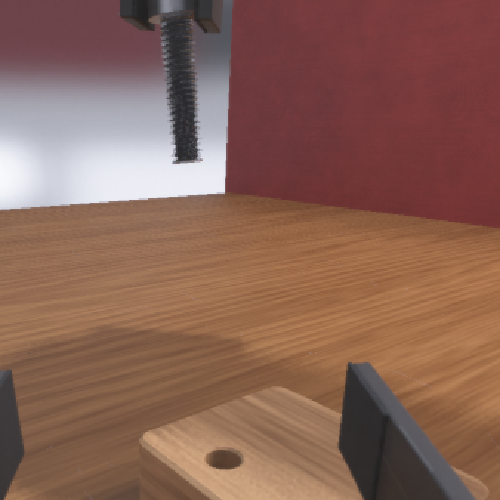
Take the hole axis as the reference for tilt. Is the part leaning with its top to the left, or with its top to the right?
Top to the left
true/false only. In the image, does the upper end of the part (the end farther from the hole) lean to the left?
true
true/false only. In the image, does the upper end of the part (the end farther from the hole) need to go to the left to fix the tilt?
false
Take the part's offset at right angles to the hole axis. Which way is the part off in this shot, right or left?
It's off to the left.
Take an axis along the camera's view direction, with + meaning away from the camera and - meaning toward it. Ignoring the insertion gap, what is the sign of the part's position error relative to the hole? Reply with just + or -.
+
